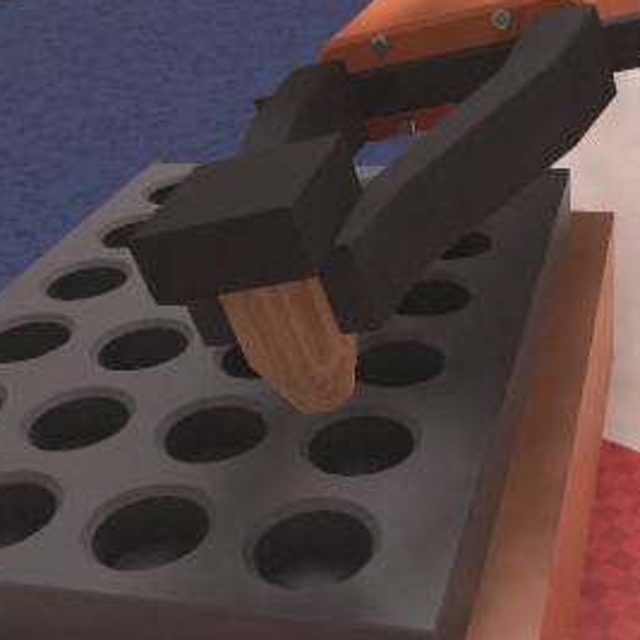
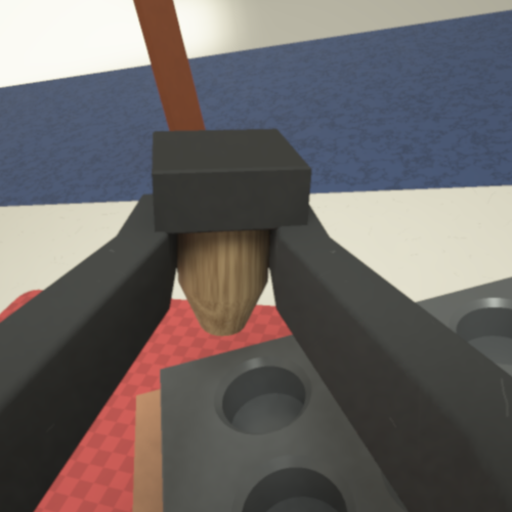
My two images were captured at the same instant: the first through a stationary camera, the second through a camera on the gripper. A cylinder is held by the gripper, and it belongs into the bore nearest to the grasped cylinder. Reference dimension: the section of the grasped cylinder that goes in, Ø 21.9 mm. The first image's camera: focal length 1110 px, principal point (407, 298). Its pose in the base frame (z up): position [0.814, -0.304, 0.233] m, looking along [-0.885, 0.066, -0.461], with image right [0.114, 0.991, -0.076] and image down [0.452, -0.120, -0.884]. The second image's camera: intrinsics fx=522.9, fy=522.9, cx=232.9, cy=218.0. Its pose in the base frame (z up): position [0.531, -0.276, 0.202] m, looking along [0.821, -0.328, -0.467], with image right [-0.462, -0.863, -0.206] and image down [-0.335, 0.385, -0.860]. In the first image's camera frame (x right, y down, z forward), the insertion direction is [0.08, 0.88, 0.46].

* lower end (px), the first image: (325, 395)
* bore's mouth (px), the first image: (312, 540)
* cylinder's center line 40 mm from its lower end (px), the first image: (249, 211)
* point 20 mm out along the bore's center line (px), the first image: (300, 460)
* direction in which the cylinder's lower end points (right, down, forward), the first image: [0.31, 0.84, 0.44]
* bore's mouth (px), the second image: (262, 392)
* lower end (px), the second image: (222, 322)
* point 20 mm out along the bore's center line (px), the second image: (248, 340)
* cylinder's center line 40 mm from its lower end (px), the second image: (223, 170)
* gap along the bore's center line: 32.2 mm
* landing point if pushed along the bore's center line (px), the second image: (247, 410)
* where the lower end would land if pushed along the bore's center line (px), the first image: (343, 527)
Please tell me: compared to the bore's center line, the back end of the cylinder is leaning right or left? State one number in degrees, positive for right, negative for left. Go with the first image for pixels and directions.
-13
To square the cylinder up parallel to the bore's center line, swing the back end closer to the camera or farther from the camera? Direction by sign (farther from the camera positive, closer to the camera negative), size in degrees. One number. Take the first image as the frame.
-2
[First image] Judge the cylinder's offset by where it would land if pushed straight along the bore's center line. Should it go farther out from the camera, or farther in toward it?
Farther in toward the camera, 2.6 mm.
